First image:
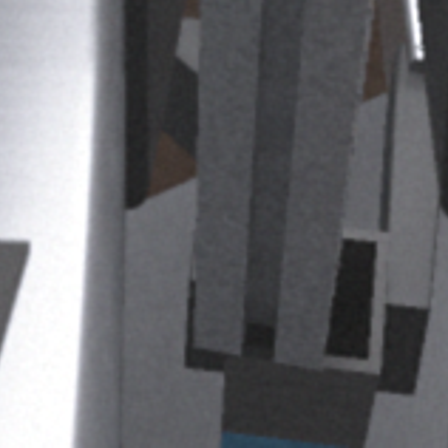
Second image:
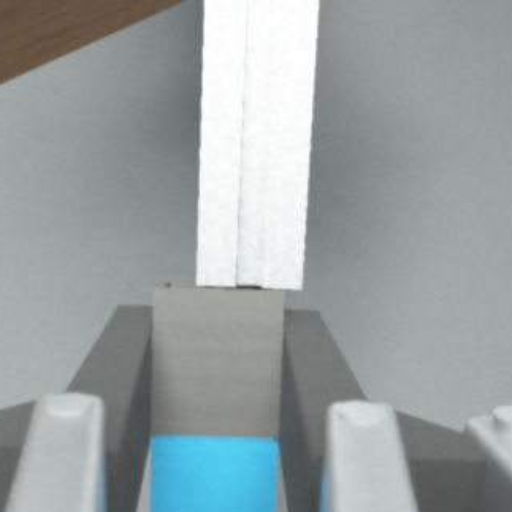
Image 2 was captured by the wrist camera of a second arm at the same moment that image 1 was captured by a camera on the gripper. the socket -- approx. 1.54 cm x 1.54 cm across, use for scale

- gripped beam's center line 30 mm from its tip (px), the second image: (259, 74)
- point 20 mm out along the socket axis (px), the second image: (222, 147)

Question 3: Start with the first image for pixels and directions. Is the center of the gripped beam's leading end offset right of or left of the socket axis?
left

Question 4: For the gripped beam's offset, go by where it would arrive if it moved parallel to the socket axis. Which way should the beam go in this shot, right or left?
It should go right.

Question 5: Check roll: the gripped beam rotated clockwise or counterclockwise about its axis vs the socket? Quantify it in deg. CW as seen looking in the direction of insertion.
clockwise, 4°
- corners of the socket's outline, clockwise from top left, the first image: (255, 226), (377, 241), (369, 360), (238, 344)
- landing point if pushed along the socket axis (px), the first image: (269, 301)
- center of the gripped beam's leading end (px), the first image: (269, 299)
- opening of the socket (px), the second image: (218, 285)

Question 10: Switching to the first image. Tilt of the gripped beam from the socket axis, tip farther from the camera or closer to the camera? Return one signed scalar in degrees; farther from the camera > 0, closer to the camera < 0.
-2

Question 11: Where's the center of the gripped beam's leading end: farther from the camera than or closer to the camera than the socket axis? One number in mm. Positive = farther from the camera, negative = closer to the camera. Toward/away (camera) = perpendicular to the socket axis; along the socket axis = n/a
-1.9

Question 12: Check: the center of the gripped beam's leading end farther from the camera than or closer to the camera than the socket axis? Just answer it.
closer
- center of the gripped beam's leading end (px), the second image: (250, 282)
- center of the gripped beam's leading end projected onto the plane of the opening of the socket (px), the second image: (250, 285)
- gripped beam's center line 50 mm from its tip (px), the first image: (290, 35)
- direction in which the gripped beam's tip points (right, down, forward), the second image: [-0.03, 0.98, 0.20]
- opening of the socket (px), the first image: (310, 291)
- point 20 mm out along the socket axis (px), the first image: (321, 204)

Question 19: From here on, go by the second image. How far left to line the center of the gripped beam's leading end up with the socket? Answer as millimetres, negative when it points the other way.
4.8
